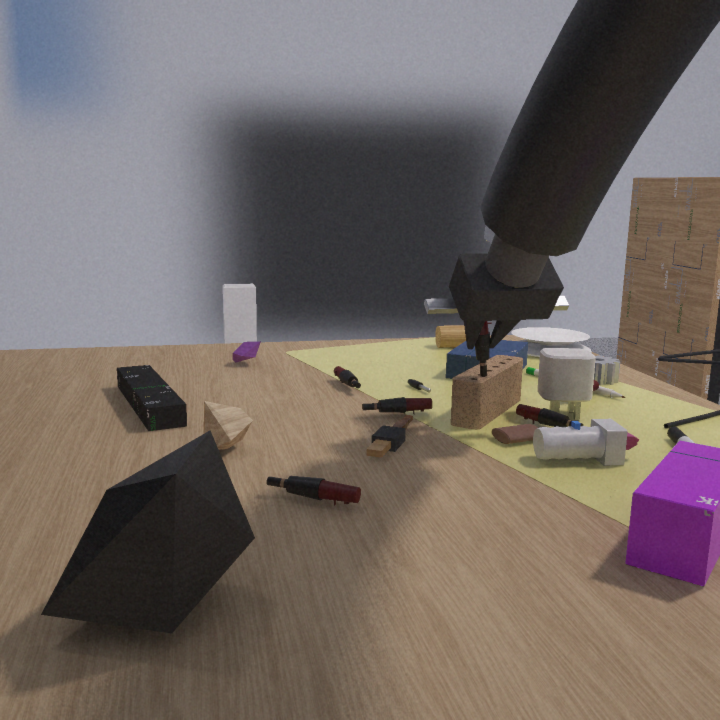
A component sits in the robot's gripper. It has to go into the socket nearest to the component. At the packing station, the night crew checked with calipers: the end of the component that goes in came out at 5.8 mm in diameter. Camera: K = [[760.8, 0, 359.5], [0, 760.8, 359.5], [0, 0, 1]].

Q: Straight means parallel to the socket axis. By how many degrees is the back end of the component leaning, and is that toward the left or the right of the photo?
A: 6°, toward the left.
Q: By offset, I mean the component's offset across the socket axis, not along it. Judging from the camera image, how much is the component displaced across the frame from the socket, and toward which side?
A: 2.3 mm toward the right
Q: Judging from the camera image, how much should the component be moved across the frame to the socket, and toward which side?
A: 2.3 mm toward the left
